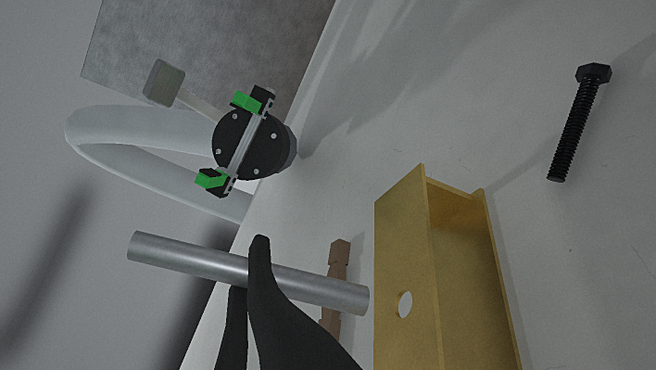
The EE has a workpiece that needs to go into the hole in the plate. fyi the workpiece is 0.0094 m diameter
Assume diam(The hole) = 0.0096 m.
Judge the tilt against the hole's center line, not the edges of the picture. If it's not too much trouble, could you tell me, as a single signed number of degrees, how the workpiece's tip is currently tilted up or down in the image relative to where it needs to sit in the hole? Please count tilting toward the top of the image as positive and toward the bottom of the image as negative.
+6°

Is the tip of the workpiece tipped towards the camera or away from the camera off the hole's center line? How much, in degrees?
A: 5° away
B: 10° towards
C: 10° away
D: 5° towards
B

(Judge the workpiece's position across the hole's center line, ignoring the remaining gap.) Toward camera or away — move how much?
6.0 mm away from the camera.

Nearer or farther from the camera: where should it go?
farther
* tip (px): (364, 301)
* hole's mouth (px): (402, 303)
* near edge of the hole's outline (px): (411, 306)
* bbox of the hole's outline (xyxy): [394, 289, 412, 318]
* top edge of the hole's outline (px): (406, 289)
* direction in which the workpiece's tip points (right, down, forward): [0.97, 0.23, -0.01]
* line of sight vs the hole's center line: 56°

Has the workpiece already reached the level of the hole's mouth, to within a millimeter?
no
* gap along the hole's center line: 17.1 mm
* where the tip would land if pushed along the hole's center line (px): (411, 317)
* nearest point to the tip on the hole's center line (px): (358, 287)
